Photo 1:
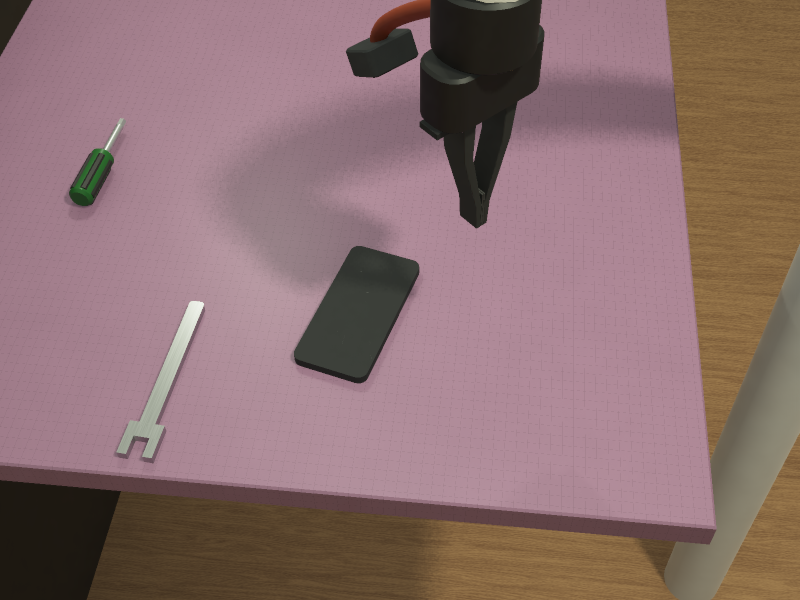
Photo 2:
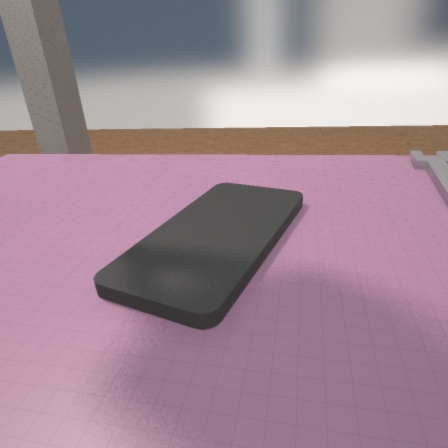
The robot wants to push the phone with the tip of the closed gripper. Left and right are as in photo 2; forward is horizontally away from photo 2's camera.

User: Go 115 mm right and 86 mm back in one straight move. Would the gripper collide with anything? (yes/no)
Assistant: no
